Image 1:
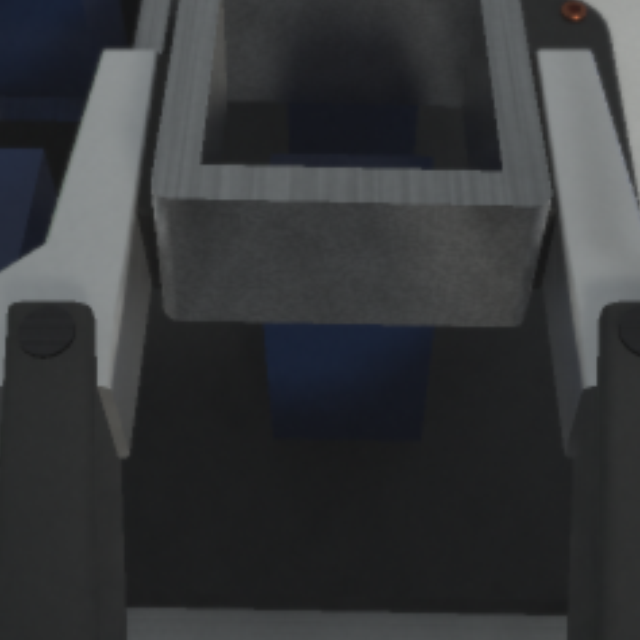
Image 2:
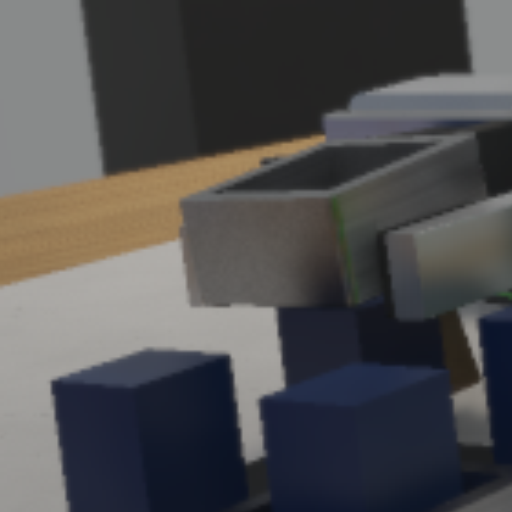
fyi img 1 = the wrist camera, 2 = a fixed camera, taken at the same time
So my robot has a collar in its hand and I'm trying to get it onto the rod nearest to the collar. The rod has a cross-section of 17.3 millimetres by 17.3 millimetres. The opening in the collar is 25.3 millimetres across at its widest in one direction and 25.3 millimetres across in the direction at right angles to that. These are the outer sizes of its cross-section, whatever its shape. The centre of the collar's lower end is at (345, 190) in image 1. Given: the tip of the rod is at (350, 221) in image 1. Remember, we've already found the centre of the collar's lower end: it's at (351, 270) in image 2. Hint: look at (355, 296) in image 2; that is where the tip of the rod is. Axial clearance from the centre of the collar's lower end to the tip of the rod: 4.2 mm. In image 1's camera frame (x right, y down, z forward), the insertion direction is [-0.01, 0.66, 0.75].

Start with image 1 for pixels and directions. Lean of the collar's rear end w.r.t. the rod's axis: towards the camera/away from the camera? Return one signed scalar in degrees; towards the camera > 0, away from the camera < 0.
-6
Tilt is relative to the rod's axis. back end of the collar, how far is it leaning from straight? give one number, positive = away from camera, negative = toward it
+6°
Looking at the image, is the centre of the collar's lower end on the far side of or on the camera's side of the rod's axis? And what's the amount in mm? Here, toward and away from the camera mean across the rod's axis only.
far side, 0.7 mm
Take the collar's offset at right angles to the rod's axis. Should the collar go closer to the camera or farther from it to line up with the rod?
Closer
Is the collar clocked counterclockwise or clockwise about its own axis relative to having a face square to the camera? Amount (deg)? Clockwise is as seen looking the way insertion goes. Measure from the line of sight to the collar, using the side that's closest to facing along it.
counterclockwise, 2°
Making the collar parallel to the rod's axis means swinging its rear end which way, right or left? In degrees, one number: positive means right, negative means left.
-1
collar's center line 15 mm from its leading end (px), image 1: (350, 80)
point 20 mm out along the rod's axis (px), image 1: (353, 92)
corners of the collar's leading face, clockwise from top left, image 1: (194, 75), (494, 83), (527, 329), (162, 322)
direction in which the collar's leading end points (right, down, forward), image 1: [-0.04, 0.74, 0.68]
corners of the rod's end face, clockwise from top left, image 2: (274, 307), (356, 281), (435, 284), (355, 311)
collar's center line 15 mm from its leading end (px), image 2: (330, 177)
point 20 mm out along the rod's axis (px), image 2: (339, 168)
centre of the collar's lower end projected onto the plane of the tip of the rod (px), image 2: (355, 297)
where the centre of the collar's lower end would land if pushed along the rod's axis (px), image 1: (344, 215)
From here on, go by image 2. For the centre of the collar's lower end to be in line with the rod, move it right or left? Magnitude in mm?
right, 0.1 mm
